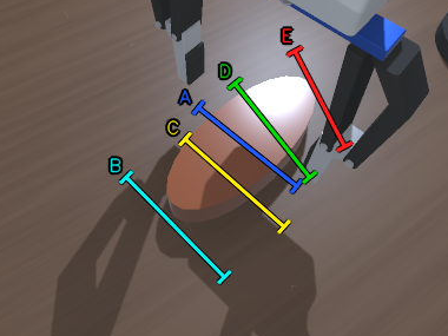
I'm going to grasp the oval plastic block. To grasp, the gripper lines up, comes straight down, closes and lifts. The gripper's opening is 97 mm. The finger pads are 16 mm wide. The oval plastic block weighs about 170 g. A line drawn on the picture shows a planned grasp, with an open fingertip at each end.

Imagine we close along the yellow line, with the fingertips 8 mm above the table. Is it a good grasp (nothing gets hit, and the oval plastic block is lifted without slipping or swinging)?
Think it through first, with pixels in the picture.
Open fingertips: (185, 139) and (284, 226)
Way in: clear.
The fingers overlap it by 19 mm from their tips.
Width at the pads: 57 mm
Once gripped, the pads press on it about 10° from head-on.
Weight: about 170 g
Center of mass: (245, 144), 26 mm horizontally from the middle of where it's gripped
The pads can hold that.
Answer: Yes
